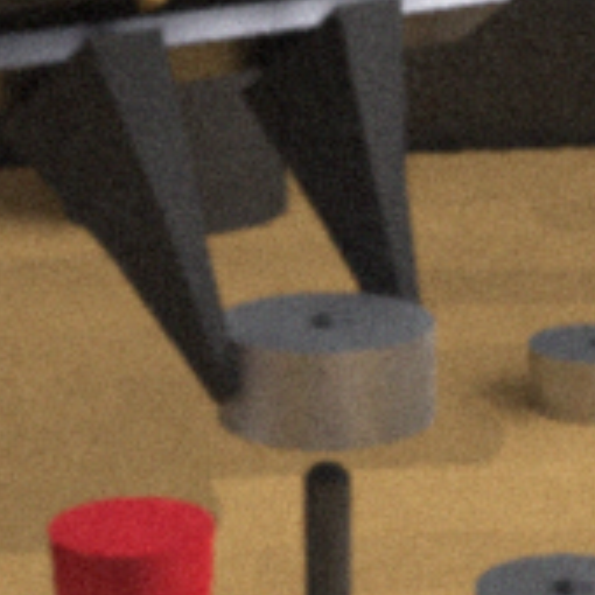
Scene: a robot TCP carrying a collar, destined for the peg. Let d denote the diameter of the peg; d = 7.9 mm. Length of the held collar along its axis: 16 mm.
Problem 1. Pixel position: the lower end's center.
x=325, y=415

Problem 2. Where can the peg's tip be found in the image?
x=326, y=465

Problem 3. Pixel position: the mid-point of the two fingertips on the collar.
x=323, y=375

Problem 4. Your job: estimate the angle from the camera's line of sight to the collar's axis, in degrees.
72

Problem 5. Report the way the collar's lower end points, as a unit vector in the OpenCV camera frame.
[0.01, 0.97, 0.24]

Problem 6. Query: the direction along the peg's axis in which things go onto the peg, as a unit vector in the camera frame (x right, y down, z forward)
[0.01, 0.97, 0.24]

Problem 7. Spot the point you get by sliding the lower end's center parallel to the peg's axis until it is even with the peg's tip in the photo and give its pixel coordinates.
x=326, y=464

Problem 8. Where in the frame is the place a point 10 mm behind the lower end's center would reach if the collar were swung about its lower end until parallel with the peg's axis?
x=325, y=356
